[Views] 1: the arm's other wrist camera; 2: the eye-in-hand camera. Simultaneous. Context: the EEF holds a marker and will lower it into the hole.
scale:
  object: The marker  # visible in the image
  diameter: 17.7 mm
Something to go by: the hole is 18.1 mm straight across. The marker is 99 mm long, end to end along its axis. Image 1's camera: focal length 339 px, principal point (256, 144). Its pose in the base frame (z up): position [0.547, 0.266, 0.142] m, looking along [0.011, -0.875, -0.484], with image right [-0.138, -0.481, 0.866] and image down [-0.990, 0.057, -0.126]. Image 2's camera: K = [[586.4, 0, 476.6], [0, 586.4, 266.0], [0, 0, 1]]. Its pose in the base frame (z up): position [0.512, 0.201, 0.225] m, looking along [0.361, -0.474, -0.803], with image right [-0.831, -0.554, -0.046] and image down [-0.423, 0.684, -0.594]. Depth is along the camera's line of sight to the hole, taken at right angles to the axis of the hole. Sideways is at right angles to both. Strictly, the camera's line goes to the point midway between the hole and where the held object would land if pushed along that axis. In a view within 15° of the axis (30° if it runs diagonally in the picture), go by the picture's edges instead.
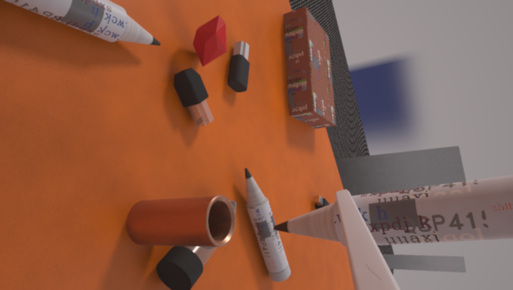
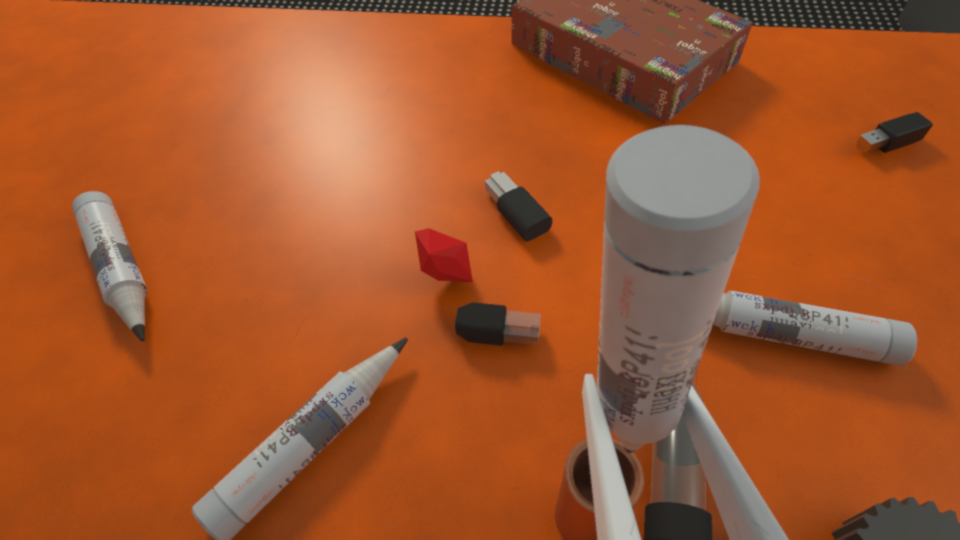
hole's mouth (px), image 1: (222, 220)
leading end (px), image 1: (274, 227)
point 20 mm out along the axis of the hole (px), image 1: (260, 219)
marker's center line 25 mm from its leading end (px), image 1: (331, 222)
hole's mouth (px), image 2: (604, 473)
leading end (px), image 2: (629, 449)
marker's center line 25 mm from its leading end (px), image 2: (636, 411)
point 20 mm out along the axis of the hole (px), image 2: (614, 450)
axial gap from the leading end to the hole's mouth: 26.2 mm
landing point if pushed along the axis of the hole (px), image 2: (614, 480)
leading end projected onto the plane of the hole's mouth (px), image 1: (223, 228)
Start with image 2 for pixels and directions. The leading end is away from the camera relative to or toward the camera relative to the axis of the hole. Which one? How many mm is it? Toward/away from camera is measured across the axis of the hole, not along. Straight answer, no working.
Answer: 0.4 mm toward
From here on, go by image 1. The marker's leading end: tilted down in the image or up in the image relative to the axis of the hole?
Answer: down
